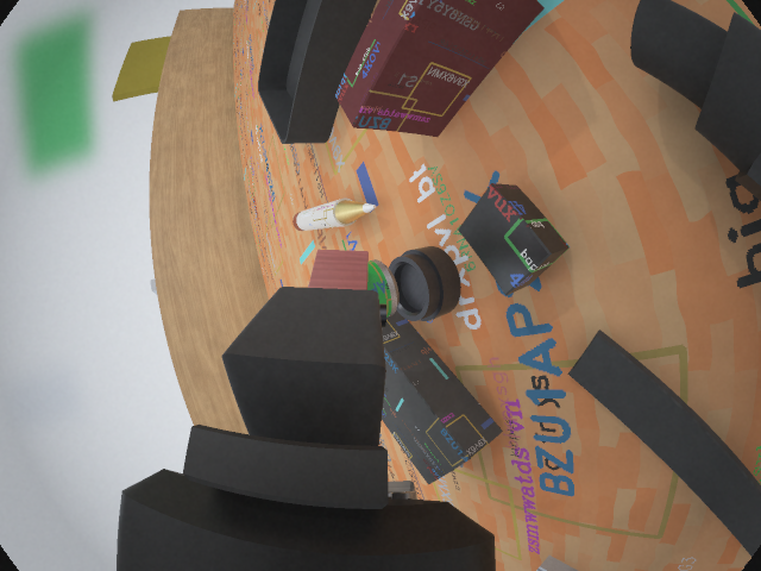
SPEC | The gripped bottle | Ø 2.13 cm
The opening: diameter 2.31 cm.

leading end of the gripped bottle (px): [386, 286]
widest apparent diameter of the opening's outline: 50 px
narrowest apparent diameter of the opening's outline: 30 px
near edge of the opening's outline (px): [421, 285]
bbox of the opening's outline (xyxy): [391, 264, 423, 313]
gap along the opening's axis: 20.6 mm

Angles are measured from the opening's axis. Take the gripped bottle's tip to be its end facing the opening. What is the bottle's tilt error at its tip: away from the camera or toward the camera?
The tip is off by 8° toward the camera.

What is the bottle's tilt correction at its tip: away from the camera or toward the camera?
The tip needs 8° away from the camera.

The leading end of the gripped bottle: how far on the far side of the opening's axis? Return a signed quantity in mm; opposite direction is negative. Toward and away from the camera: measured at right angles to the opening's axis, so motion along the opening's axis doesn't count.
-17.2

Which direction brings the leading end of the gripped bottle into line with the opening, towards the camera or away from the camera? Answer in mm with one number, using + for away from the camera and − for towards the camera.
+17.2

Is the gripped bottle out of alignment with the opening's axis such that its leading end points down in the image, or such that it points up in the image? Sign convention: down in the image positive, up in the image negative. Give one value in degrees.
-2
